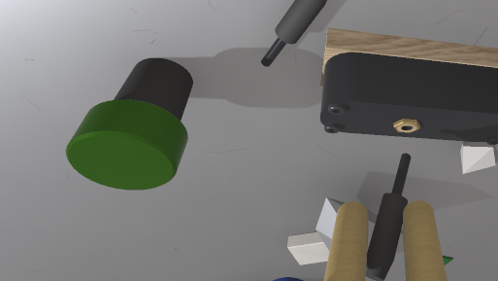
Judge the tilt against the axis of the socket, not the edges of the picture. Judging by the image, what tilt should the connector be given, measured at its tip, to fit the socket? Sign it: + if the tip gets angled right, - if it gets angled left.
-15°
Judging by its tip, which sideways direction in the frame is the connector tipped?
Right
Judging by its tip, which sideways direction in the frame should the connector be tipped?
Left
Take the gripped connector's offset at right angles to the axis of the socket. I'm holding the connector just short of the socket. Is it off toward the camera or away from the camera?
It's off away from the camera.
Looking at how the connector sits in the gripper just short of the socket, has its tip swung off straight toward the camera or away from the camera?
Its tip has swung 6° away from the camera.
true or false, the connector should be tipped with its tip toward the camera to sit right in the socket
true
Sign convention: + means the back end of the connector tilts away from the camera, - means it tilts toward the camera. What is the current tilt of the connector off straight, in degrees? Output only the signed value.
-6
